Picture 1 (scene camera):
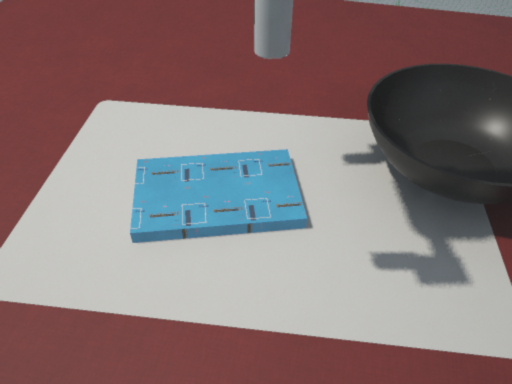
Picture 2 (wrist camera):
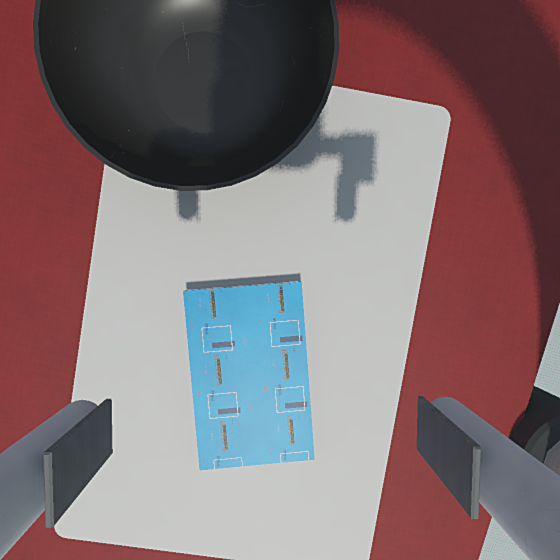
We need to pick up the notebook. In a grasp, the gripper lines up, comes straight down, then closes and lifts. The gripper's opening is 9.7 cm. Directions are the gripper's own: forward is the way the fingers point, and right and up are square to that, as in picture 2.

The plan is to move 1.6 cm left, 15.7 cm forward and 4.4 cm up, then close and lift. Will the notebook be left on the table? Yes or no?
Yes
